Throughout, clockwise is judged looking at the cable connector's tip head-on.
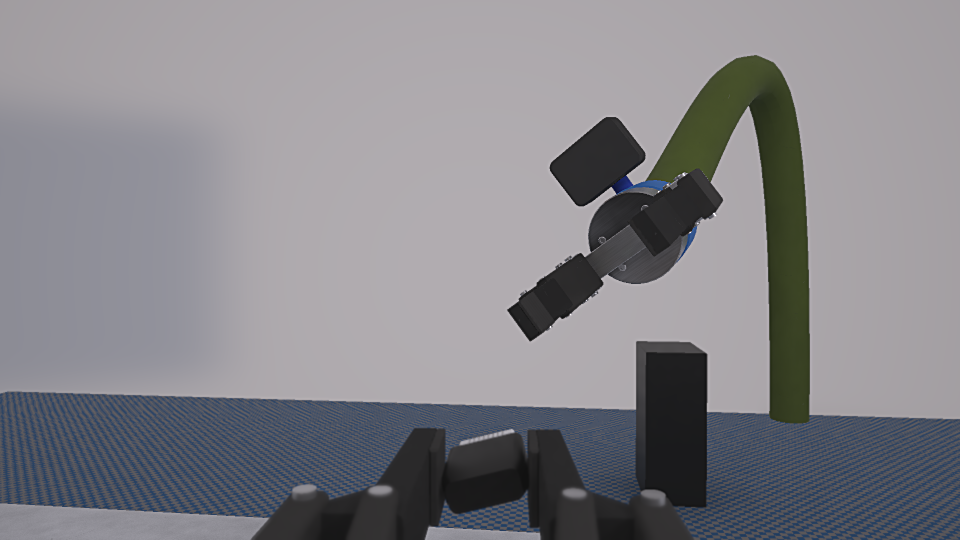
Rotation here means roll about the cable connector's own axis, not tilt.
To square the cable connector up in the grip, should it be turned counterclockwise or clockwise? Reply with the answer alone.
Counterclockwise
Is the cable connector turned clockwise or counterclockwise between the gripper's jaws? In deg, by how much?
Clockwise, 14°
